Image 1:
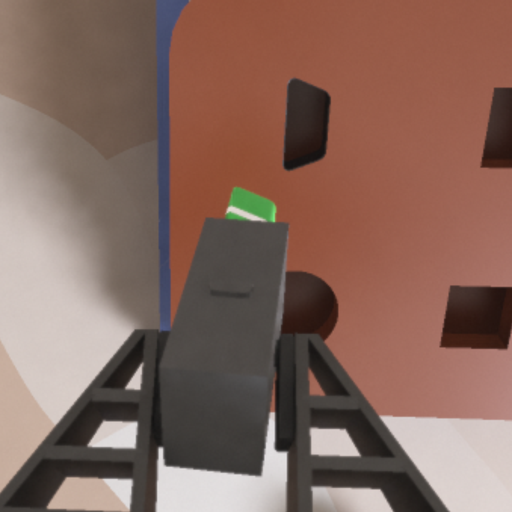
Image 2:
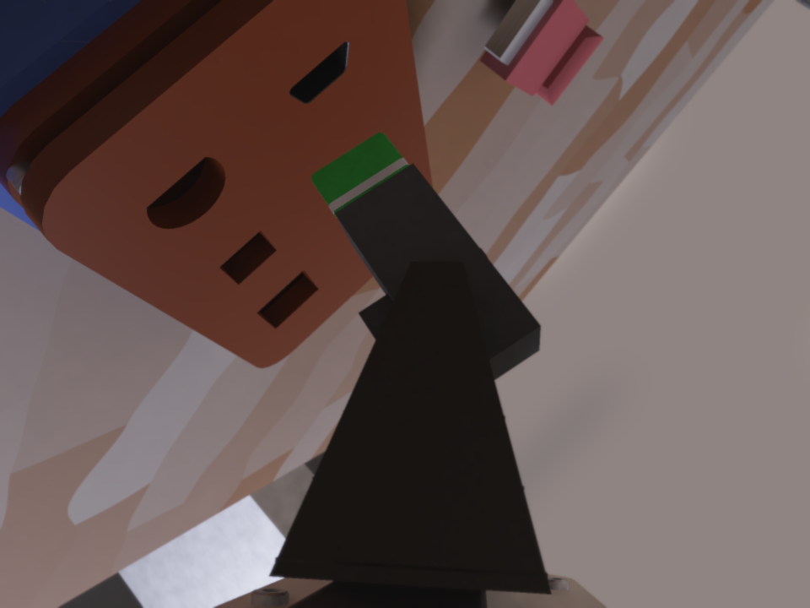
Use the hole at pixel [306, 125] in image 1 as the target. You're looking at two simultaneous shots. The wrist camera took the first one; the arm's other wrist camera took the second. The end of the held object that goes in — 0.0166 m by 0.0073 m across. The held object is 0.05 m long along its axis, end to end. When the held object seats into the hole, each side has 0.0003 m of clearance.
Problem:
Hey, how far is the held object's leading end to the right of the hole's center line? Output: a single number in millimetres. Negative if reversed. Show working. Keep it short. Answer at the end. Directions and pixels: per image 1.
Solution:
Leading end at (253, 230), hole at (306, 125)
Gap along the axis ≈ 26.3 mm
Pushed straight in, it lands at (250, 189)
Its miss has a component of 52.2 px left
Scale that way ≈ 5.07 px/mm
Offset = 52.2 / 5.07 = 10.3 mm
Final answer: -10.3
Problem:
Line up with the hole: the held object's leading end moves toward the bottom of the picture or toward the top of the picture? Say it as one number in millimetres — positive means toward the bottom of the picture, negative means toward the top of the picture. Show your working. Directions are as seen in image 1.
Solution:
Leading end at (253, 230), hole at (306, 125)
Gap along the axis ≈ 26.3 mm
Pushed straight in, it lands at (250, 189)
Its miss has a component of 64.5 px toward the bottom of the picture
Scale that way ≈ 5.08 px/mm
Offset = 64.5 / 5.08 = 12.7 mm
Final answer: -12.7
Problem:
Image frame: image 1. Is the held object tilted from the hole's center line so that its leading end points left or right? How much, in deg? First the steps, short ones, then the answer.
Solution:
Leading end at (253, 230)
30 mm back along its center line: (232, 331)
If it were straight, that would be at (256, 297)
The difference has a component of 23.2 px left
At about 7.07 px/mm, that's 23.2 / 7.07 = 3.3 mm
Its rear end leans asin(3.3 / 30) = 6° that way, so its leading end points right
Final answer: 6 degrees right
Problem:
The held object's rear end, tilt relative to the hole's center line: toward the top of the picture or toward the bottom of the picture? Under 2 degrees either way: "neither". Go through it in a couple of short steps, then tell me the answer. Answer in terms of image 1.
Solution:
Leading end at (253, 230)
30 mm back along its center line: (232, 331)
If it were straight, that would be at (256, 297)
The difference has a component of 36.8 px toward the bottom of the picture
At about 6.46 px/mm, that's 36.8 / 6.46 = 5.7 mm
Its rear end leans asin(5.7 / 30) = 11° that way, so its leading end points toward the top of the picture
Final answer: Down
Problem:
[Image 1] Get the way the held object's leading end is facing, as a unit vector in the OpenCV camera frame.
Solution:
[0.17, -0.61, 0.77]
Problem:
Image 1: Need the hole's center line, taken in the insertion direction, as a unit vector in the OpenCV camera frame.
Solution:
[0.06, -0.46, 0.89]
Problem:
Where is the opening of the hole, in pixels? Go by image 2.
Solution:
(322, 76)
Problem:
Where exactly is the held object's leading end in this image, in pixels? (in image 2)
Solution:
(350, 163)
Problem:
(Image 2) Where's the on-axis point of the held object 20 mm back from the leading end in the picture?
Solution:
(403, 236)
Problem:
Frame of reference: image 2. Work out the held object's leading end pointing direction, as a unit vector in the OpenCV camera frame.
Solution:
[-0.52, -0.75, 0.40]
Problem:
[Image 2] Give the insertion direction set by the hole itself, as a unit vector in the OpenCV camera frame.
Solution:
[-0.69, -0.67, 0.28]
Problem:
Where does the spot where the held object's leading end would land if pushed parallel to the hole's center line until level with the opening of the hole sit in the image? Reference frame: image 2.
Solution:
(265, 85)
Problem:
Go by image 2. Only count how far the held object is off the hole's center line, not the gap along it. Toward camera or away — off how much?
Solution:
13.3 mm toward the camera.
